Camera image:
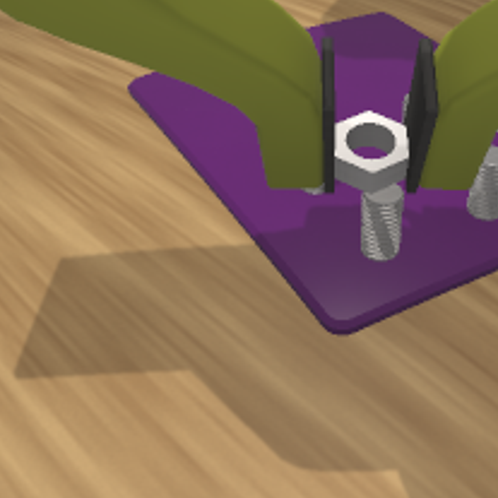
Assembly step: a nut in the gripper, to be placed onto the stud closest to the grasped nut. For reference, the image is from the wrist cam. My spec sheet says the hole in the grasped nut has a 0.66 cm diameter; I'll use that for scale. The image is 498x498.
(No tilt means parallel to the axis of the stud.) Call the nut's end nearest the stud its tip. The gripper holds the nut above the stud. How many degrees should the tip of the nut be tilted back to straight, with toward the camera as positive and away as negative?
+16°
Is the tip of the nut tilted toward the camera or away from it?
away
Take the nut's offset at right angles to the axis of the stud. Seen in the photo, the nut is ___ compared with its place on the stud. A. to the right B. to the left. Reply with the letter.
B
